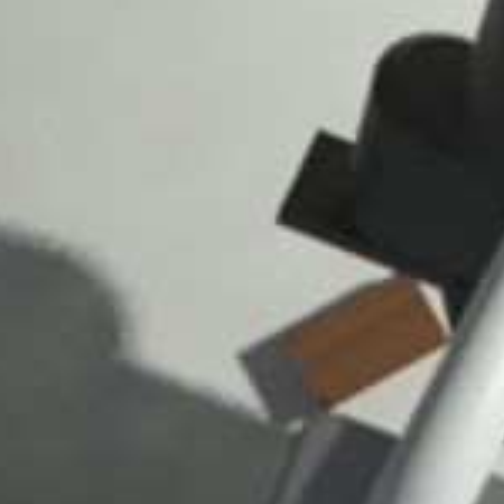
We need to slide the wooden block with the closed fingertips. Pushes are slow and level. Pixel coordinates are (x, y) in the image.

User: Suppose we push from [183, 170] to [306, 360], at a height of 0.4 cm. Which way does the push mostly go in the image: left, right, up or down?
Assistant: down

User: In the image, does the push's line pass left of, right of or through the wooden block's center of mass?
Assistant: Left of it

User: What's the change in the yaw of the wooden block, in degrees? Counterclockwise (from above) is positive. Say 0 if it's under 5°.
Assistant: 28
